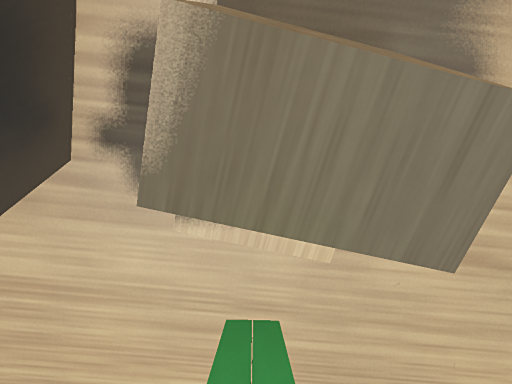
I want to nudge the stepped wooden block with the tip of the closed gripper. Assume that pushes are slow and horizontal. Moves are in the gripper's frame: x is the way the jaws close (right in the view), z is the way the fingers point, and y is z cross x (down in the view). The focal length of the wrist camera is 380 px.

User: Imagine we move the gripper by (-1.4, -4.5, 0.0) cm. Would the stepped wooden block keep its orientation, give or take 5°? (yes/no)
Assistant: no

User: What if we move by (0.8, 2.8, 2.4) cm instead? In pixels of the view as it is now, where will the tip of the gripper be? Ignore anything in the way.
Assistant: (278, 337)

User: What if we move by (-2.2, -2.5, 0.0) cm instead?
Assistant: (146, 234)

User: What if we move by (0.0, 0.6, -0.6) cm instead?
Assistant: (251, 372)

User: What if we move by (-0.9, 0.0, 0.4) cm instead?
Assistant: (214, 315)

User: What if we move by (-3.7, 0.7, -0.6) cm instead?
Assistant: (84, 370)

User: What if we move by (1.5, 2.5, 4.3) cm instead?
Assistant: (294, 293)
